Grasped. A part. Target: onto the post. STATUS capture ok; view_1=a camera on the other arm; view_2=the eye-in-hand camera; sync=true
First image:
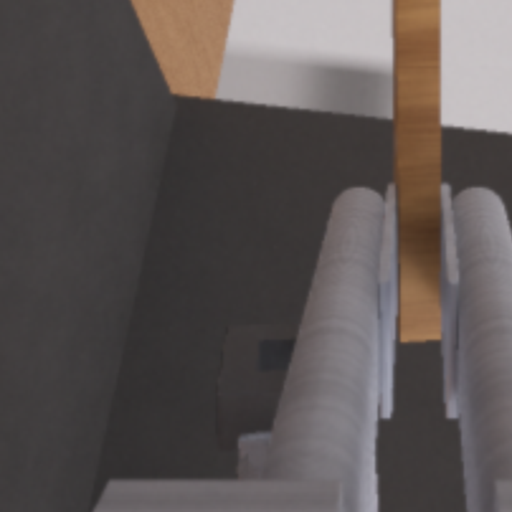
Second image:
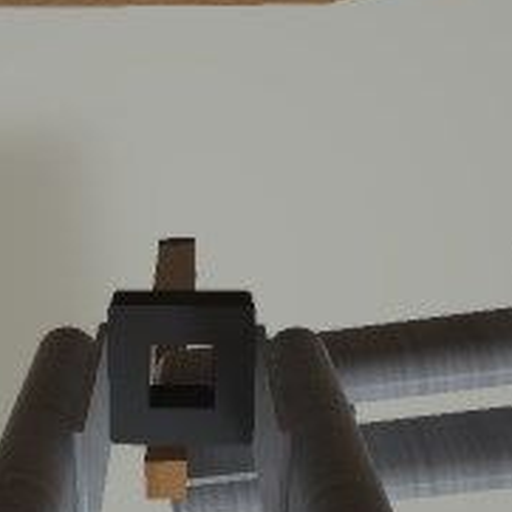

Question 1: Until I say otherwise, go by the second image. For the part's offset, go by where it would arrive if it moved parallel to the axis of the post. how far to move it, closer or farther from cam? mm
farther, 25 mm

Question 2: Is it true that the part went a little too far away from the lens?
No

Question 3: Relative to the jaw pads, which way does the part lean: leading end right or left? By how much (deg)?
right, 1°

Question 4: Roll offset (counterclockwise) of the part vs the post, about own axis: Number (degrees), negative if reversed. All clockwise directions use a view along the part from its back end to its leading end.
-1

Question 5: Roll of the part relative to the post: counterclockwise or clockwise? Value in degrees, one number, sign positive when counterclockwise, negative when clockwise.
-1

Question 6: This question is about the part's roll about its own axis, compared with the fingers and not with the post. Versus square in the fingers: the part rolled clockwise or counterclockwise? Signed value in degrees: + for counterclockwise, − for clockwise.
0

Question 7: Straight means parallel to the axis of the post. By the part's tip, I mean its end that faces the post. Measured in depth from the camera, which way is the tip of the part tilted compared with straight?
Away from the camera

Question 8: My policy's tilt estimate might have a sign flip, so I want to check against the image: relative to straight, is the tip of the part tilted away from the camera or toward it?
The tip is tilted away from the camera.
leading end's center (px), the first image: (288, 353)
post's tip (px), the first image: (418, 330)
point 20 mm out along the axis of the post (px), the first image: (419, 421)
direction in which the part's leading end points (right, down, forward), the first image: [0.04, -0.97, -0.24]
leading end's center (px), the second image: (182, 355)
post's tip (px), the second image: (165, 480)
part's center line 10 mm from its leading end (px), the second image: (181, 374)
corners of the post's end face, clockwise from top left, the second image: (144, 462), (186, 461), (187, 498), (145, 499)
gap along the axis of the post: 1 mm
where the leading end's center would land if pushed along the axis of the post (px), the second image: (182, 354)
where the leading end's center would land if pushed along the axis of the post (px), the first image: (288, 350)

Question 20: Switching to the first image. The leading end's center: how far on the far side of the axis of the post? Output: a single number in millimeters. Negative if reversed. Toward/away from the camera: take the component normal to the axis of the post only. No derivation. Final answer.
-5

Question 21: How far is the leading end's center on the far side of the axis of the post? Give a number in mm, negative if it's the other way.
-5
